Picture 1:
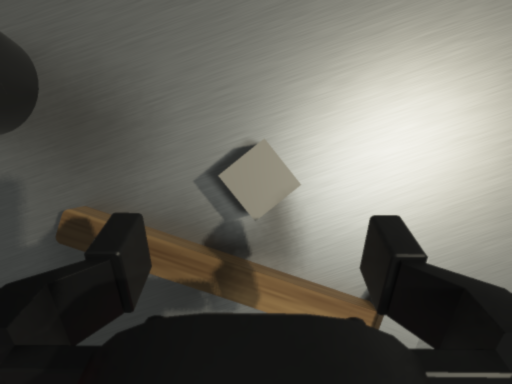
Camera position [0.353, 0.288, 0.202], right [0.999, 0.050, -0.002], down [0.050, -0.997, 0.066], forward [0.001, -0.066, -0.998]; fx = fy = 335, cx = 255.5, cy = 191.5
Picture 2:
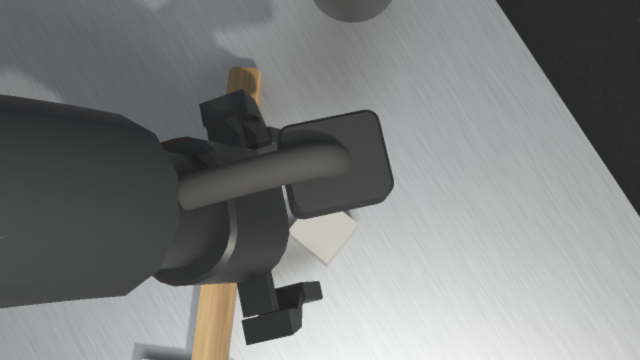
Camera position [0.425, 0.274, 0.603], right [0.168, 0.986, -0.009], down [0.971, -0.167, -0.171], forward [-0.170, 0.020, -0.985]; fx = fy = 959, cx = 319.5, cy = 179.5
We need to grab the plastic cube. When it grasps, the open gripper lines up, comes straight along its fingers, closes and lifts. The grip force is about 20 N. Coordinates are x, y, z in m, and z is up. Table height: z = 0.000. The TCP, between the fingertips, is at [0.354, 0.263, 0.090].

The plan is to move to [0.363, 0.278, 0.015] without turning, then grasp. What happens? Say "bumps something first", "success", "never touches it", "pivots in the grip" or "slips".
success
